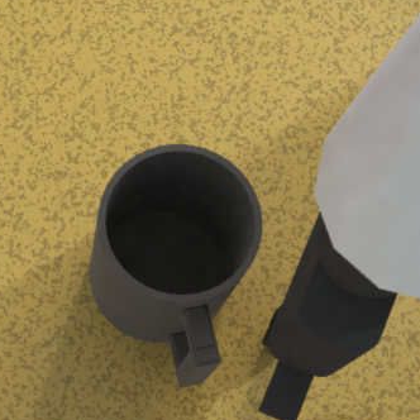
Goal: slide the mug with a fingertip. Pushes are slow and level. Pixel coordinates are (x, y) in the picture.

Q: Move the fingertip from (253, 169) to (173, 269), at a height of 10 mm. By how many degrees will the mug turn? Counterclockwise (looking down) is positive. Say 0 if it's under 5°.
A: 0
